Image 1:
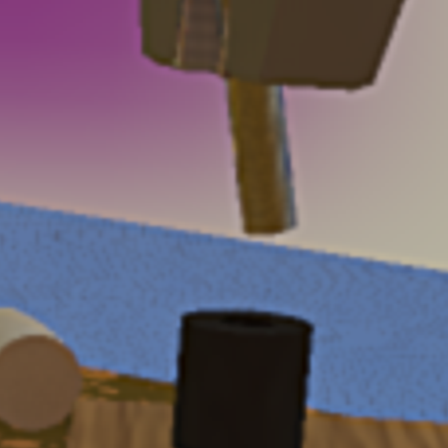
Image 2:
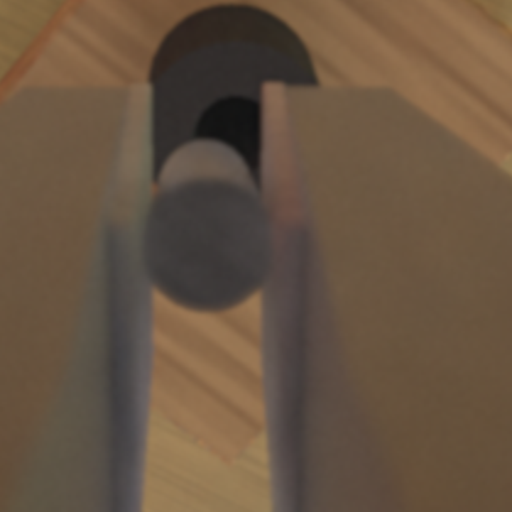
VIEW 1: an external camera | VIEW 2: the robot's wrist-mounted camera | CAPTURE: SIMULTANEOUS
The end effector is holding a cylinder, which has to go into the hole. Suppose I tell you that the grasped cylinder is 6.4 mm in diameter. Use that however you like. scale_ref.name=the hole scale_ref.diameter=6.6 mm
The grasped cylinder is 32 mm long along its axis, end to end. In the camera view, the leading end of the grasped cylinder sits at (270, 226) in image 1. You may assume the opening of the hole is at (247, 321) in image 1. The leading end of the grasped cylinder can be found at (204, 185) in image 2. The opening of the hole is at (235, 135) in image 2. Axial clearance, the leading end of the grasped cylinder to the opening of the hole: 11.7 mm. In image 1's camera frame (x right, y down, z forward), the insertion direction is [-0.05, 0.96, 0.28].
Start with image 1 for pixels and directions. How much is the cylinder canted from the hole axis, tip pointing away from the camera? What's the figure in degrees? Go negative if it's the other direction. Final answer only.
+9

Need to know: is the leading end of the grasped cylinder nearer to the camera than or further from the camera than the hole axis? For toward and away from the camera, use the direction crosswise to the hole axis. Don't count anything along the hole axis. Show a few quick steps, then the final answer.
Image 1: tip at (270, 226), hole at (247, 321)
Image 2: tip at (204, 185), hole at (235, 135)
Let g be the gap along the axis, d the offset away from image 1's camera, and s the offset to the right in image 1
s ≈ 1.7 mm
In image 1 it looks 11.2 mm out along the axis: 0.98 g + 0.18 d = 11.2
In image 2 it looks -2.5 mm across the axis (right is positive): 0.7 d - 0.72 s = -2.5
Solving: g = 11.8 mm, d = -1.8 mm
Answer: Nearer

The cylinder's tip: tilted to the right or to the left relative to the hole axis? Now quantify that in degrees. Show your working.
Tip at (270, 226)
10 mm back along its center line: (260, 144)
If it were straight, that would be at (277, 141)
The difference has a component of 16.5 px to the left
At about 8.75 px/mm, that's 16.5 / 8.75 = 1.9 mm
Its back end leans asin(1.9 / 10) = 11° that way, so its tip points to the right
Answer: Right, 11°

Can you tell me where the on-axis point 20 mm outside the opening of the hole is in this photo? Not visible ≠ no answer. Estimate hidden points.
(261, 152)

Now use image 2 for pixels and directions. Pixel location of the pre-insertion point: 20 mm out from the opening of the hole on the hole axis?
(242, 226)

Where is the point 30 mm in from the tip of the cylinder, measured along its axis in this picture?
(207, 240)

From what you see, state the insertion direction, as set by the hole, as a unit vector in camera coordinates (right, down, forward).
[0.00, -0.19, 0.98]

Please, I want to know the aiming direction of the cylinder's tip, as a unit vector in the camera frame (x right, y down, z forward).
[-0.01, 0.06, 1.00]

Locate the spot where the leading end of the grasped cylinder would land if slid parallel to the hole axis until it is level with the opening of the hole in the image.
(205, 136)

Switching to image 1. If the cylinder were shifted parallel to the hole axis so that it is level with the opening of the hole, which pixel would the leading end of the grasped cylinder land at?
(261, 325)
